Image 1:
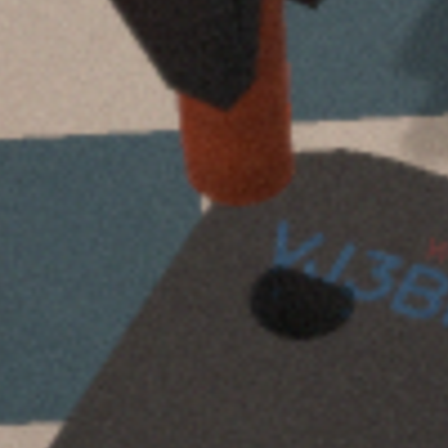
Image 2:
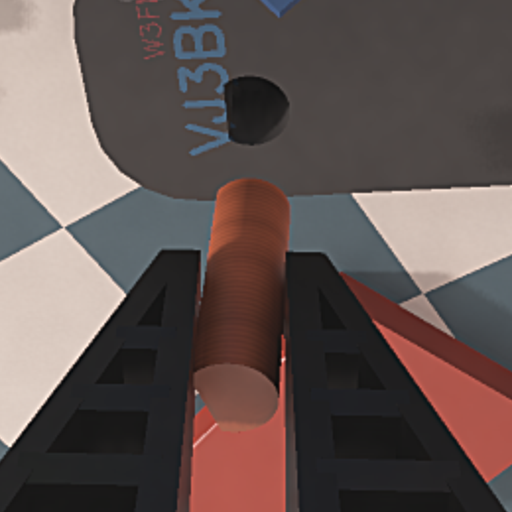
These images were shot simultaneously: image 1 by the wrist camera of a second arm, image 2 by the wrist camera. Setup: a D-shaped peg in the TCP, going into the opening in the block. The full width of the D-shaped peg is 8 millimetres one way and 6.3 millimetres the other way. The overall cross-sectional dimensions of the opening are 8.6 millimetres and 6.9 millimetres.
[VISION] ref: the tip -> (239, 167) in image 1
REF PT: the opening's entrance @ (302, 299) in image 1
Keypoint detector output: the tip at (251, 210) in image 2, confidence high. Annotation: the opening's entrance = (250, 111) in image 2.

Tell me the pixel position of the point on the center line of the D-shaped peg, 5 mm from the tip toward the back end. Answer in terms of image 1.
(234, 111)
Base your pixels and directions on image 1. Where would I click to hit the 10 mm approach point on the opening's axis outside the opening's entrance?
(294, 205)
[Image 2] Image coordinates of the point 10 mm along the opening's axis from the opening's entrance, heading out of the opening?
(246, 163)
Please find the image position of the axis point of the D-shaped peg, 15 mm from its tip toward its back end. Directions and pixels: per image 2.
(240, 308)
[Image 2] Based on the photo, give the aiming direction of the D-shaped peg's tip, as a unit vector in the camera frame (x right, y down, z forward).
[0.08, -0.62, 0.78]
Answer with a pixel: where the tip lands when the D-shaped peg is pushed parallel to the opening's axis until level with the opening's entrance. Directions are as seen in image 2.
(254, 145)
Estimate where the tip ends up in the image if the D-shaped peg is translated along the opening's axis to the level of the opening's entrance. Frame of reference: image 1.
(253, 284)
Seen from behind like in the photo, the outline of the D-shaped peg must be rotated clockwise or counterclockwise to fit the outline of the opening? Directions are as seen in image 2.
clockwise
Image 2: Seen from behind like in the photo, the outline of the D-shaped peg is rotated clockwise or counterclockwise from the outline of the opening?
counterclockwise
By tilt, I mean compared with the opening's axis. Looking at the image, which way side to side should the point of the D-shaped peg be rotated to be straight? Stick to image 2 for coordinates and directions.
Left
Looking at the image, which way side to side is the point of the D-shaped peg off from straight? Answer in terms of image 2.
Right
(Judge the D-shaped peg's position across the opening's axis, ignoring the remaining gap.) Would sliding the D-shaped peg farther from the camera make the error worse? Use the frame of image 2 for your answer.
Yes
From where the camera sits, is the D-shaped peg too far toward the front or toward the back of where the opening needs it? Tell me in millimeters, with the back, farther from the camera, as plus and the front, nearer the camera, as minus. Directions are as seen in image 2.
+4.2 mm
